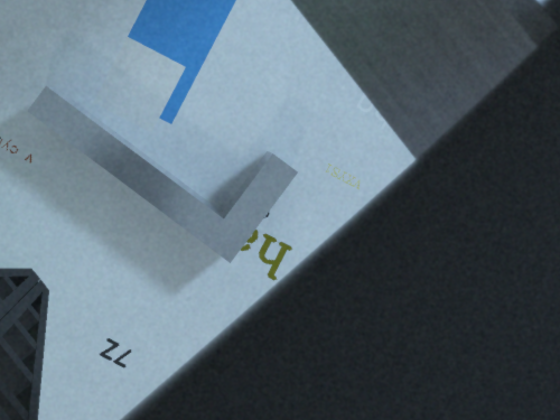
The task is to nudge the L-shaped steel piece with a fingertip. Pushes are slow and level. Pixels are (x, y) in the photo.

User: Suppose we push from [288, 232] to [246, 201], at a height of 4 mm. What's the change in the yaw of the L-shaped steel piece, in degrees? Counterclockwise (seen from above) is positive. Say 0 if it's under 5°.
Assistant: 0
